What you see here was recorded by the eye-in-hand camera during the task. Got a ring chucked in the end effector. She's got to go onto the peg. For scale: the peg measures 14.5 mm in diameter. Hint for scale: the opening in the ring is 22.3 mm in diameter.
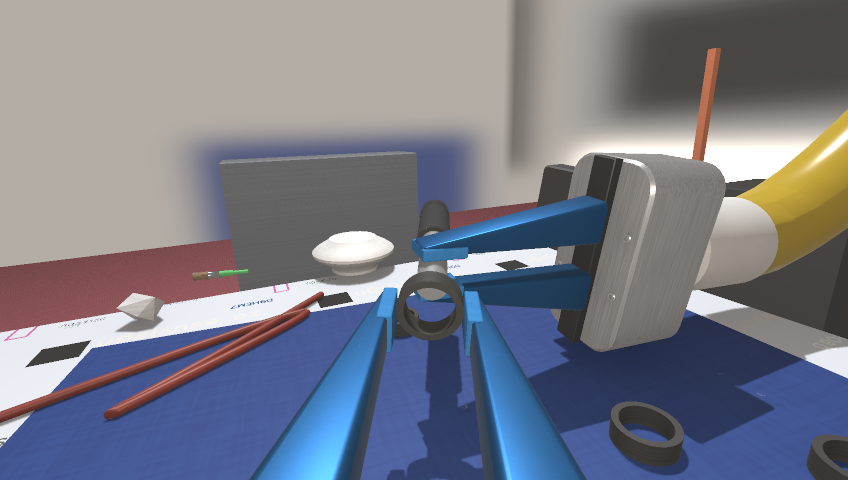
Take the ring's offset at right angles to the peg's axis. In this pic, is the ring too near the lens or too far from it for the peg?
Too far
